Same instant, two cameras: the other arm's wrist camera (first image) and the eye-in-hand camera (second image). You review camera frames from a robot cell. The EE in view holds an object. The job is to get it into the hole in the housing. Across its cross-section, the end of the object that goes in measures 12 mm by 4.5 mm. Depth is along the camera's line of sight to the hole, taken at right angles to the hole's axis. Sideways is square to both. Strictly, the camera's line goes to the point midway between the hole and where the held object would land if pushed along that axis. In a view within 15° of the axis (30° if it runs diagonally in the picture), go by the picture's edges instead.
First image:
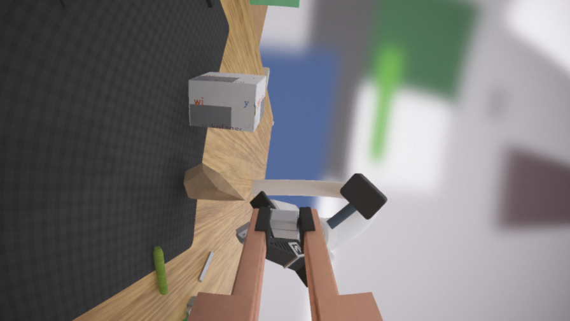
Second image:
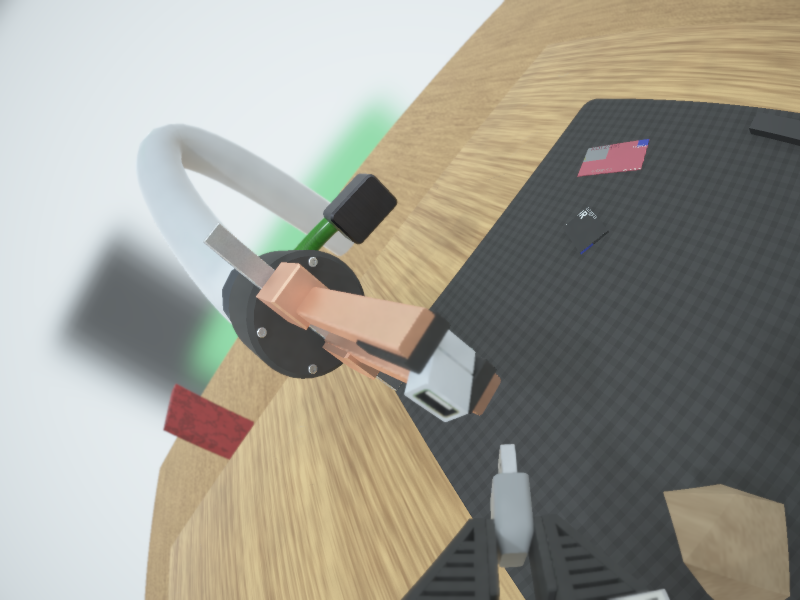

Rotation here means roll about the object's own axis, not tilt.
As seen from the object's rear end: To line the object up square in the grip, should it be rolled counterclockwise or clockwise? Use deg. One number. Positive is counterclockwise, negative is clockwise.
0.0
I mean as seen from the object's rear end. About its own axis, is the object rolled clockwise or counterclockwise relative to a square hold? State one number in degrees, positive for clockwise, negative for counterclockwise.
0.0
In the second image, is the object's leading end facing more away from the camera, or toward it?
Away
